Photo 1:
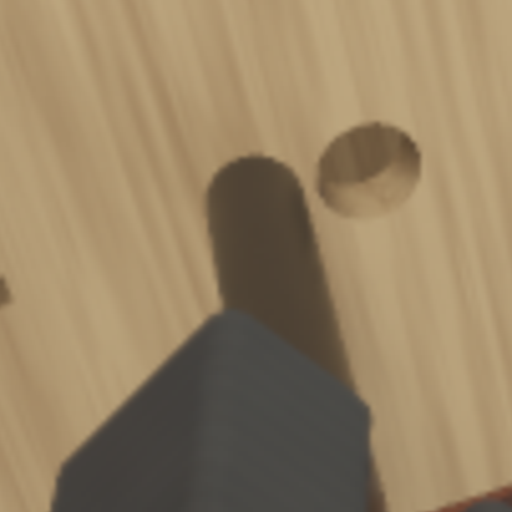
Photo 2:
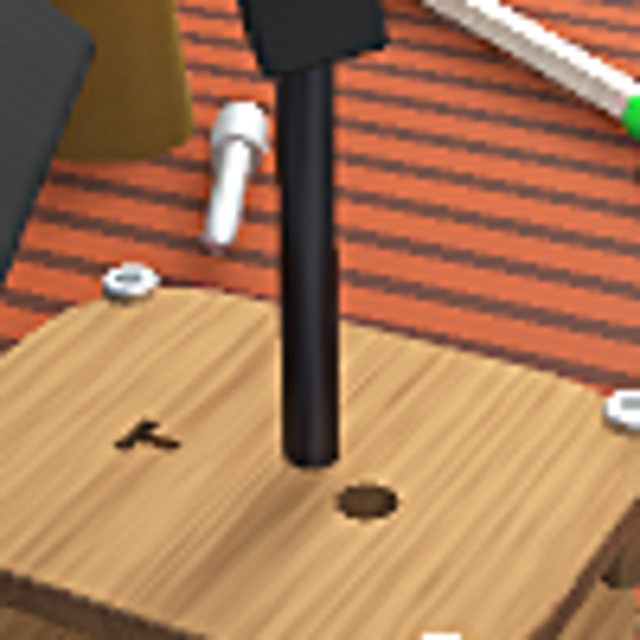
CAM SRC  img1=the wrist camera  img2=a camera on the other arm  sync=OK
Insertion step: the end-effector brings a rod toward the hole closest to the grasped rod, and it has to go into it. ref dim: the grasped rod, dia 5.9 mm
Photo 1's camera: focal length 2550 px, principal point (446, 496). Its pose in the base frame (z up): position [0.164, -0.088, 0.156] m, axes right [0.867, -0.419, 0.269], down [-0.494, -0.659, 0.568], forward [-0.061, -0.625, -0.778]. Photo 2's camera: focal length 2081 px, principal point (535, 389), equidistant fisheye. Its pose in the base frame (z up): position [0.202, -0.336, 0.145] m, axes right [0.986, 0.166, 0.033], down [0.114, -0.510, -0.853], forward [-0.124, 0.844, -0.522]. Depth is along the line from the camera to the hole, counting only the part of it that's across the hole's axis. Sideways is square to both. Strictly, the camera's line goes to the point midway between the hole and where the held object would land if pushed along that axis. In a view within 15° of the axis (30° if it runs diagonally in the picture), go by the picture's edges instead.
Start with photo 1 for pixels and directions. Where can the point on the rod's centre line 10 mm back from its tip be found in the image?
(268, 264)
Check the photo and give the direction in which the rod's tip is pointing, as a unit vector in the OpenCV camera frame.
[-0.14, -0.45, 0.88]
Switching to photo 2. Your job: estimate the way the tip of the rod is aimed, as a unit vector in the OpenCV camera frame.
[-0.02, 0.94, 0.34]
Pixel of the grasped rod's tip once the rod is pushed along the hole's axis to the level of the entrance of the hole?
(312, 475)
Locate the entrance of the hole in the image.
(366, 501)
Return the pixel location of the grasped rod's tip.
(311, 460)
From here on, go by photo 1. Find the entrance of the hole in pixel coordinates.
(369, 172)
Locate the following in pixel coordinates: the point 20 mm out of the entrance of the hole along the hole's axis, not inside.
(460, 346)
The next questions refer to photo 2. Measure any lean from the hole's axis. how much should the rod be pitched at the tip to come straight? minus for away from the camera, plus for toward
-11.6°
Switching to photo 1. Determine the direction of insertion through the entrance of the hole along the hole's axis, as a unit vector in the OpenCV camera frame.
[-0.27, -0.57, 0.78]
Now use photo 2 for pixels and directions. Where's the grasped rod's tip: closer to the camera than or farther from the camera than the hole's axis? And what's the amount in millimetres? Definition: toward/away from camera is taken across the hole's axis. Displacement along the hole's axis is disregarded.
4.9 mm farther
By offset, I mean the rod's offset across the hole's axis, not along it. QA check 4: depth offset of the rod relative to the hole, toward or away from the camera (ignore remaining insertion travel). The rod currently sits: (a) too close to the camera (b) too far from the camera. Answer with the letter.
b
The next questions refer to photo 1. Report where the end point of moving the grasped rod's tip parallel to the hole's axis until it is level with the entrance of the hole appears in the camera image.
(248, 185)
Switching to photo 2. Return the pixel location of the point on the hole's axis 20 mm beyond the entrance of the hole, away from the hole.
(364, 330)
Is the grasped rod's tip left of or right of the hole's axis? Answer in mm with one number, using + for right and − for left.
-5.5
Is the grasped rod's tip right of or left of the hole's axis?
left
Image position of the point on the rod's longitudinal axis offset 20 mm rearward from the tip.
(308, 273)
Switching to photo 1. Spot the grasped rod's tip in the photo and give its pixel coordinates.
(254, 200)
